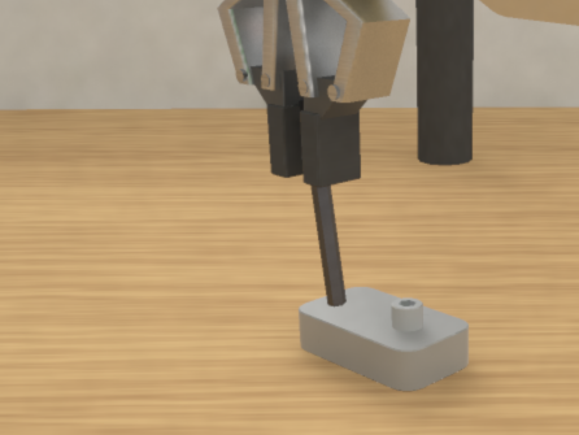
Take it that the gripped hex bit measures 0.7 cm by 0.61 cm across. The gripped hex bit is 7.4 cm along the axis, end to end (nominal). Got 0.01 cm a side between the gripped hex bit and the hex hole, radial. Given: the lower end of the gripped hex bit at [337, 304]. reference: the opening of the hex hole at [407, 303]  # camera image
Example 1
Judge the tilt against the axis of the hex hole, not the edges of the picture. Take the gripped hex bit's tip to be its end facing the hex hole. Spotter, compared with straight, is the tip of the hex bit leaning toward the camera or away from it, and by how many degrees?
Toward the camera, 6°
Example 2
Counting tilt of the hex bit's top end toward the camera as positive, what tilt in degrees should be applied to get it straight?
6°
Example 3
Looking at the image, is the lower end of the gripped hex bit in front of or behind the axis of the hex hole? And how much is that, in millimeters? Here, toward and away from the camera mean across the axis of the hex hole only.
In front, 24.1 mm
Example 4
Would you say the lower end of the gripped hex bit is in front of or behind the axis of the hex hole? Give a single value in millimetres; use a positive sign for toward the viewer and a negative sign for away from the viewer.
24.1
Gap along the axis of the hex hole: 9.8 mm
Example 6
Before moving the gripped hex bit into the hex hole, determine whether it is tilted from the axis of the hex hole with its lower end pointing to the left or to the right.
Right
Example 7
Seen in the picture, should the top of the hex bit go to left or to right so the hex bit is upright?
right
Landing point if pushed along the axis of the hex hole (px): [338, 329]
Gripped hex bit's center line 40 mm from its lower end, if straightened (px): [332, 197]
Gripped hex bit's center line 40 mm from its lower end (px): [322, 195]
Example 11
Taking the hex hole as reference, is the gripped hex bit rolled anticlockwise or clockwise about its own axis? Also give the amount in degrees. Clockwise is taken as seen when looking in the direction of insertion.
Unclear from this view: probably between 20° clockwise and 11° anticlockwise. A closer look or another angle would help.
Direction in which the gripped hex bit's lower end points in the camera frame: [0.10, 0.95, 0.28]
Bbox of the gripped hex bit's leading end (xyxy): [329, 302, 345, 306]
